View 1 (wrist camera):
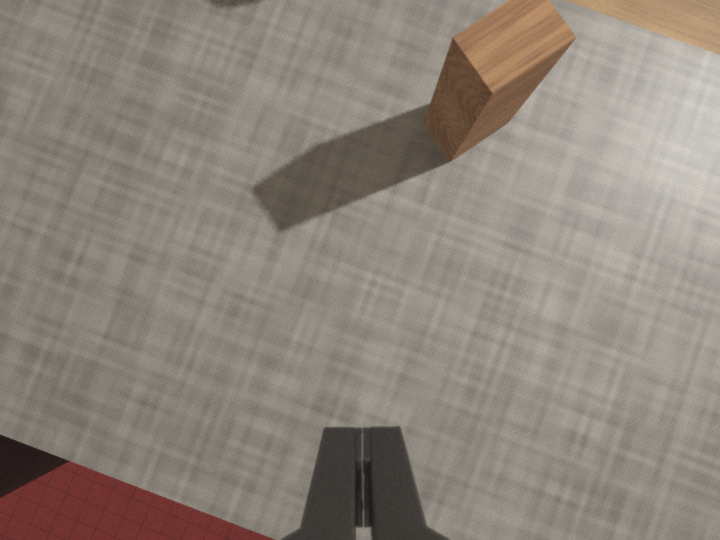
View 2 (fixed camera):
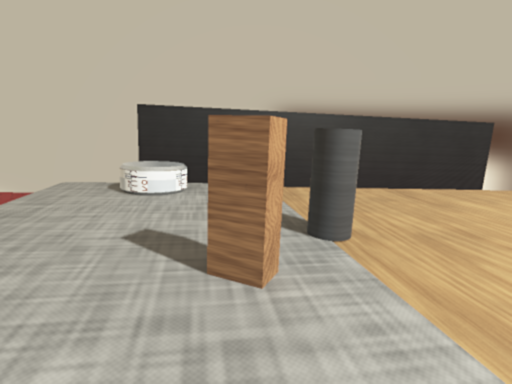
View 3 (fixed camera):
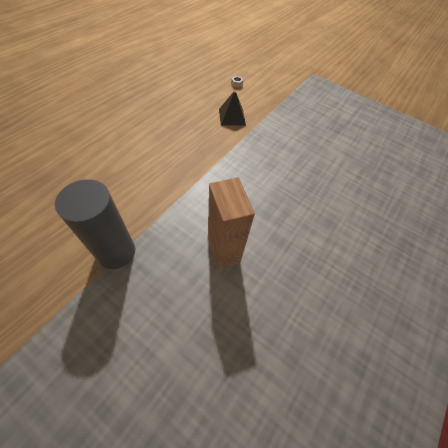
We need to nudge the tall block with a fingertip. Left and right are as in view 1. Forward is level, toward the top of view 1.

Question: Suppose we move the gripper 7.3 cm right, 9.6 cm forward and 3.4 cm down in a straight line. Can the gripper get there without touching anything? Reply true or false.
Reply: true
